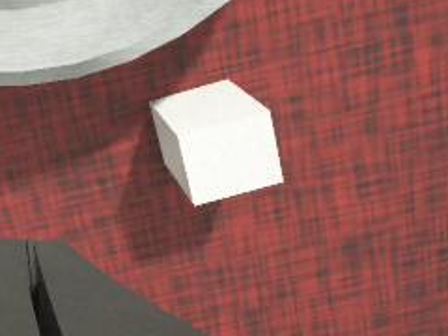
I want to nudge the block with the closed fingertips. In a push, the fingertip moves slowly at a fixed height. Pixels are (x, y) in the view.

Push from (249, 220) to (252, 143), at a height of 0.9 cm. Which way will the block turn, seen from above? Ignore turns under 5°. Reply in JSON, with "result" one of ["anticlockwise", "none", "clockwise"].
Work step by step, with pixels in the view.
In the view, it goes mostly up.
The center of mass is at (211, 139). Projected to the push's height, it's at (206, 133).
The push's line passes right of the center of mass.
Pushing up, right of the center of mass, turns it counterclockwise.
Answer: {"result": "anticlockwise"}
